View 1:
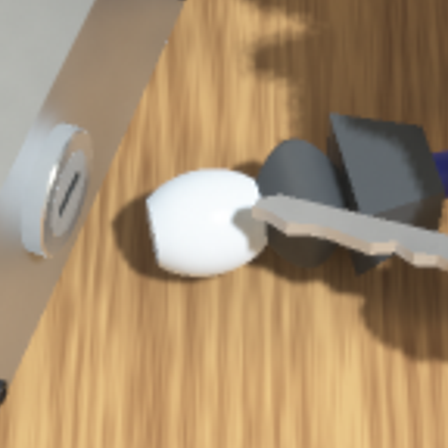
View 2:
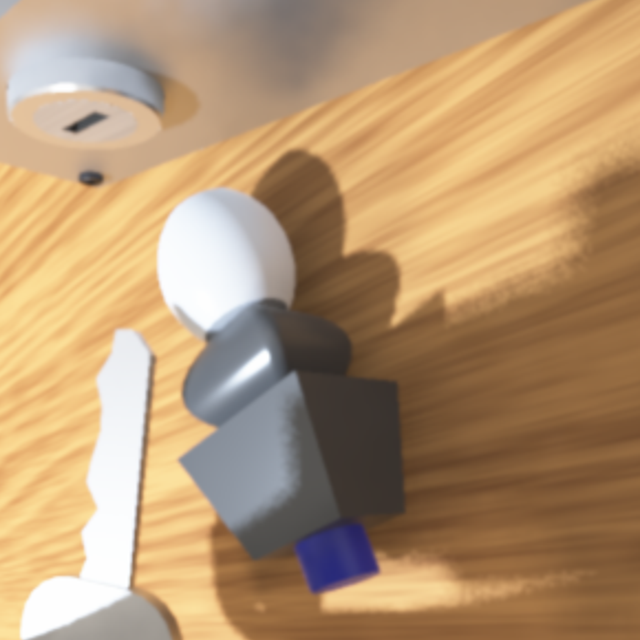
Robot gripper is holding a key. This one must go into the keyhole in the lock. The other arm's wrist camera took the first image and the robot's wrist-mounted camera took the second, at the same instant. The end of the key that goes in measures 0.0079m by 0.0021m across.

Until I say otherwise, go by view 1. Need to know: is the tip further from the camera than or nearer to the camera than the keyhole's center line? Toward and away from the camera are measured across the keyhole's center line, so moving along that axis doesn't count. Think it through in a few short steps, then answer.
View 1: tip at (254,207), keyhole at (68,193)
View 2: tip at (128,331), keyhole at (85,122)
Let g be the gap along the axis, d the offset away from view 1's camera, and s the offset downward in view 1
s ≈ -5.4 mm
In view 1 it looks 28.1 mm out along the axis: 0.96 g + 0.28 d = 28.1
In view 2 it looks 6.8 mm across the axis (right is positive): 1.0 d - 0.03 s = 6.8
Solving: g = 27.3 mm, d = 6.6 mm
Final answer: Further

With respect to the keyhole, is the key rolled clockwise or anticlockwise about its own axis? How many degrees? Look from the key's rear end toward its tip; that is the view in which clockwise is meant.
25° clockwise

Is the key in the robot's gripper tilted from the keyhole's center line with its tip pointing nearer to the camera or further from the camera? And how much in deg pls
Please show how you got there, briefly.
If it were straight, the key would be seen about 80° from end-on
It's seen about 78° from end-on
Its rear end leans 80 - 78 = 2° nearer to the camera, so its tip points further from the camera
Final answer: 2° further

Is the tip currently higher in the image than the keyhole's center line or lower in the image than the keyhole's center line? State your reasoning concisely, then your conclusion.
Tip at (254,207), keyhole at (68,193)
Gap along the axis ≈ 27.3 mm
Pushed straight in, it lands at (89,162)
Its miss has a component of 34.8 px toward the top of the picture
Scale that way ≈ 6.4 px/mm
Offset = 34.8 / 6.4 = 5.4 mm
Final answer: Higher
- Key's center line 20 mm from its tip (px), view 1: (377,237)
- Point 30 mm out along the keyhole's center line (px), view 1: (254,244)
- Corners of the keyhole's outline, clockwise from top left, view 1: (77,167), (79,176), (59,218), (58,210)
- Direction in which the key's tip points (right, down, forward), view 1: [-0.96, -0.23, 0.12]
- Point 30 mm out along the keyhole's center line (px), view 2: (74,352)
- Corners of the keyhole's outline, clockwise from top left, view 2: (61,129), (95,110), (110,116), (76,133)
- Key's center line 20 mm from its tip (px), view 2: (113,484)
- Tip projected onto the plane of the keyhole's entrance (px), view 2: (140,110)

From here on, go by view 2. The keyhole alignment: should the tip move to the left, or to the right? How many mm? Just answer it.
6.9 mm left

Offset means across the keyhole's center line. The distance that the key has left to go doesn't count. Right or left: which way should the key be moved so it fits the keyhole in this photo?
left
